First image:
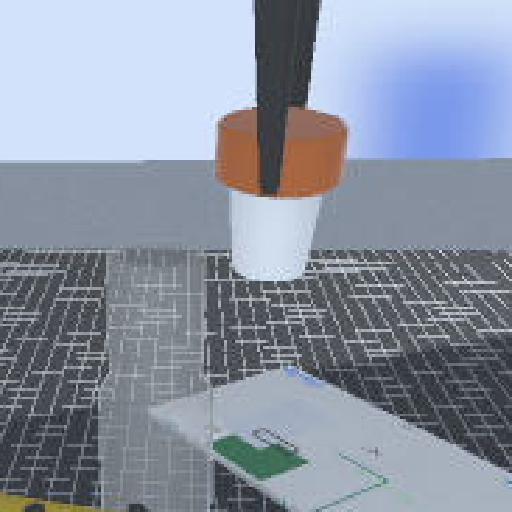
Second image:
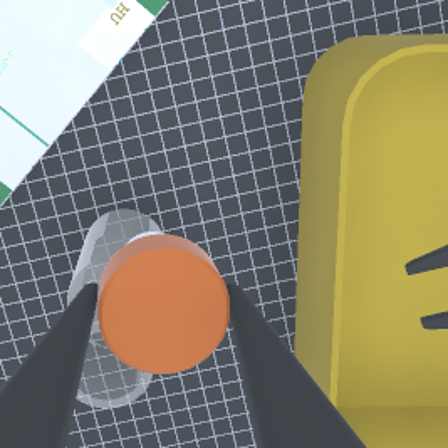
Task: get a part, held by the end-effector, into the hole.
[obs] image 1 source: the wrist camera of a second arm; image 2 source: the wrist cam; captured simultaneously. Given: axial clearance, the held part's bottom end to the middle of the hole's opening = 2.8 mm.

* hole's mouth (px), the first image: (156, 252)
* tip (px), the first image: (268, 266)
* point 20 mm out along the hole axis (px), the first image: (156, 182)
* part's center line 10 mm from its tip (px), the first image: (272, 230)
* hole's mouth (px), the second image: (105, 366)
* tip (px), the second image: (151, 262)
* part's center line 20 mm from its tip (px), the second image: (158, 287)
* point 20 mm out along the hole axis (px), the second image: (99, 404)
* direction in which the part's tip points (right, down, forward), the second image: [-0.10, -0.18, 0.98]
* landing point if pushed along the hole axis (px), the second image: (151, 259)
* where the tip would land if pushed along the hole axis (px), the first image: (267, 277)
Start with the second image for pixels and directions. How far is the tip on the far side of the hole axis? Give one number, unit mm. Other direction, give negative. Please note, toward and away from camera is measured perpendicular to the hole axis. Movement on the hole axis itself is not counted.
-35
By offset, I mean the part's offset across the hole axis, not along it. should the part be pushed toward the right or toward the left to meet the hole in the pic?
toward the left
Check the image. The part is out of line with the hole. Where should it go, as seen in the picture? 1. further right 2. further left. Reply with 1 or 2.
2
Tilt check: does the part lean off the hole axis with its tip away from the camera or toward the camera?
away
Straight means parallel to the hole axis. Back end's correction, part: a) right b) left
b
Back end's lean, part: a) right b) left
a
